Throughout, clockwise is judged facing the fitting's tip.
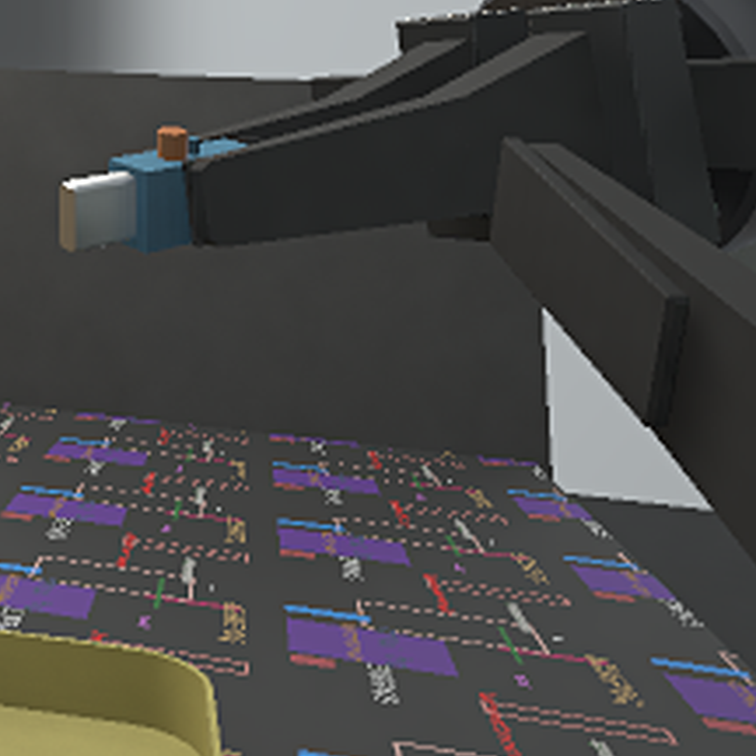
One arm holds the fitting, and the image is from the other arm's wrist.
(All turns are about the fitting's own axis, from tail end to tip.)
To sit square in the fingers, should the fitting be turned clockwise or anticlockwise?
anticlockwise
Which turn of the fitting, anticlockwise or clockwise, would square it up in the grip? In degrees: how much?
anticlockwise, 11°
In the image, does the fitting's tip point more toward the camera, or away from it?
toward
